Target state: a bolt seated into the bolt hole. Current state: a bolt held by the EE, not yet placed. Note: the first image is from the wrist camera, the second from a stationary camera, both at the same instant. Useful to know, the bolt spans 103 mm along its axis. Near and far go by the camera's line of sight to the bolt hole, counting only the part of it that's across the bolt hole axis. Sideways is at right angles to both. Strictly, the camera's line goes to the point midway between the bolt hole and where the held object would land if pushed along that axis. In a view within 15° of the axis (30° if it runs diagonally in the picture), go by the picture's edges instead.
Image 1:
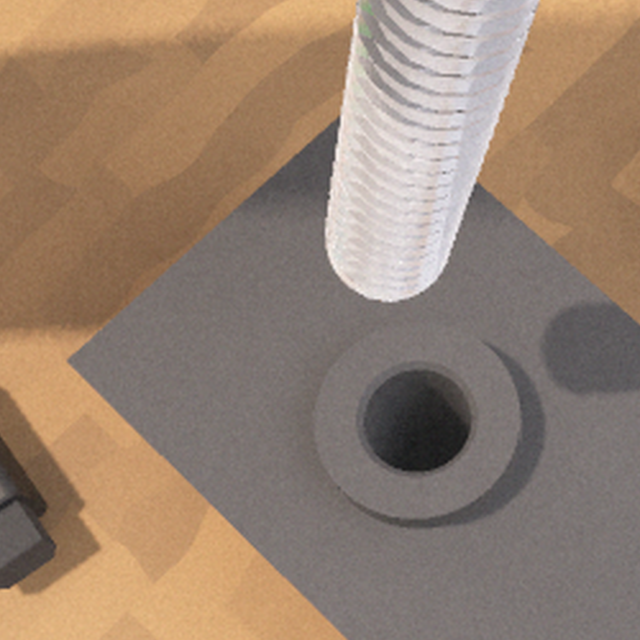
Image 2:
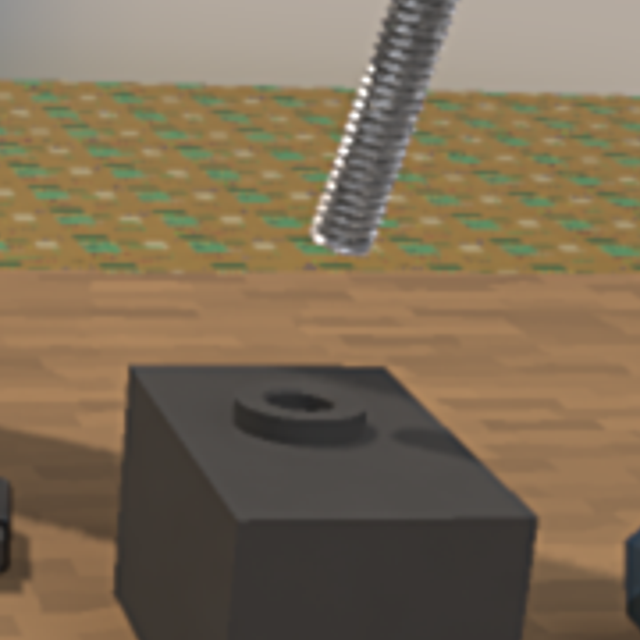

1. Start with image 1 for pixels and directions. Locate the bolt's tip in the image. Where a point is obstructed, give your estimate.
(385, 247)
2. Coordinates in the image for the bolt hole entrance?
(417, 418)
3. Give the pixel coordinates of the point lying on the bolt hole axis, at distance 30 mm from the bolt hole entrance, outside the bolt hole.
(388, 347)
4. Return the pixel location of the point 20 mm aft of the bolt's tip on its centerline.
(404, 172)
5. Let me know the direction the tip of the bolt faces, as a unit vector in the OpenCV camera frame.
[-0.25, 0.22, 0.94]
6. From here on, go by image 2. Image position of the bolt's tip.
(339, 243)
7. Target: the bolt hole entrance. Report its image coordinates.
(300, 399)
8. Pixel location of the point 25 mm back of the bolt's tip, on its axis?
(372, 148)
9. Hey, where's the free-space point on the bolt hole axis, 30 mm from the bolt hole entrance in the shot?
(312, 280)
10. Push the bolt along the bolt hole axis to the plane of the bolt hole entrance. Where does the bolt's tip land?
(324, 390)
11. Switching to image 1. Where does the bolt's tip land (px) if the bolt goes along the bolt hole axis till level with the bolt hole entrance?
(421, 352)
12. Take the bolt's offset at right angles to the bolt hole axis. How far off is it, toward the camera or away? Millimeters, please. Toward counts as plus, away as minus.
-10.2 mm
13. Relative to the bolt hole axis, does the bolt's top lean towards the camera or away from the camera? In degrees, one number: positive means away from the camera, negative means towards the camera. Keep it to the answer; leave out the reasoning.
-5.8
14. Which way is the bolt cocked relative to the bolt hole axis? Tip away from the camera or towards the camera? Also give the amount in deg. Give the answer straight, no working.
5.8° away
